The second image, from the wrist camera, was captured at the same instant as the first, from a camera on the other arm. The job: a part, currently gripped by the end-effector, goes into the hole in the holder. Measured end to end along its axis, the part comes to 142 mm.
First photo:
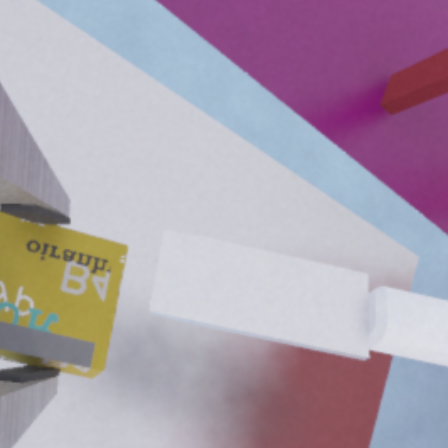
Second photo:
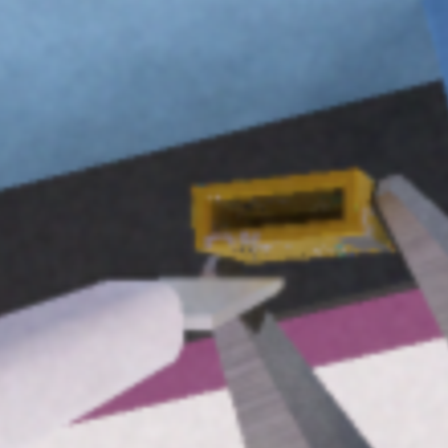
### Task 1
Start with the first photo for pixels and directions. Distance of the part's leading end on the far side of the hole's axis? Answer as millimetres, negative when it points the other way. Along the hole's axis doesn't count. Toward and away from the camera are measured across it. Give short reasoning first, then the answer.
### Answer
The first photo: tip at [156, 269], hole at [111, 312]
The second photo: tip at [226, 281], hole at [274, 209]
Let g be the gap along the axis, d the offset away from the first photo's camera, and s the offset downward in the first photo
s ≈ -13.1 mm
In the first photo it looks 8.0 mm out along the axis: 0.99 g - 0.17 d - 0.01 s = 8.0
In the second photo it looks 2.9 mm out along the axis: 0.27 g + 0.72 d - 0.64 s = 2.9
Solving: g = 6.2 mm, d = -10.0 mm
Answer: -10.0
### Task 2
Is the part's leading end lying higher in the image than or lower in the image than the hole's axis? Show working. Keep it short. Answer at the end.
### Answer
Tip at [156, 269], hole at [111, 312]
Gap along the axis ≈ 6.3 mm
Pushed straight in, it lands at [131, 263]
Its miss has a component of 52.3 px toward the top of the picture
Scale that way ≈ 4.0 px/mm
Offset = 52.3 / 4.0 = 13.1 mm
Answer: higher
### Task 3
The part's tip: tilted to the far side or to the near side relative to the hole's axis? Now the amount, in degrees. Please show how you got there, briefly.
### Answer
Tip at [156, 269]
50 mm back along its center line: [348, 311]
If it were straight, that would be at [331, 317]
The difference has a component of 17.6 px to the near side
At about 2.13 px/mm, that's 17.6 / 2.13 = 8.3 mm
Its tail end leans asin(8.3 / 50) = 10° that way, so its tip points to the far side
Answer: 10° to the far side
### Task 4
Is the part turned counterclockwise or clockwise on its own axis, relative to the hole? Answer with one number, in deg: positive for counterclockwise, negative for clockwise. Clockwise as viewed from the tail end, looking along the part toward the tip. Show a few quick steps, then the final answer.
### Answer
Across its tip, its midline runs from [148, 311] to [163, 231]
Matched to the hole, that would run from [148, 312] to [164, 229]
So it's rolled about 5° clockwise
Answer: -5
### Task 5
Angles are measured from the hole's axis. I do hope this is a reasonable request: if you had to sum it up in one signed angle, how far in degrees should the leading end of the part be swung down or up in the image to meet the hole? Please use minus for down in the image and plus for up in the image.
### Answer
+2°
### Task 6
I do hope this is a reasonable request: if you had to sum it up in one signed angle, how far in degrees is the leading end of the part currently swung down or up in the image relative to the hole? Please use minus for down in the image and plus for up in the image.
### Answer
-2°
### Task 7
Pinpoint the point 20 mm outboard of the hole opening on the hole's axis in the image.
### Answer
[183, 329]
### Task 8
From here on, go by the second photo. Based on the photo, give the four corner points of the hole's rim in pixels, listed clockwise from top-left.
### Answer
[207, 200], [342, 186], [343, 218], [209, 231]
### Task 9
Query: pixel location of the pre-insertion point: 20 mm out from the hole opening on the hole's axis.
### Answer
[247, 197]
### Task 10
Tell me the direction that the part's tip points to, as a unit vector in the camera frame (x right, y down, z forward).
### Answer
[0.26, -0.17, 0.95]
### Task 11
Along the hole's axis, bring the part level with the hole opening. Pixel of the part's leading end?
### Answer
[235, 283]
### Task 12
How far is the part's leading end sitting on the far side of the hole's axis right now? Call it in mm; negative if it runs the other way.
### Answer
3.1
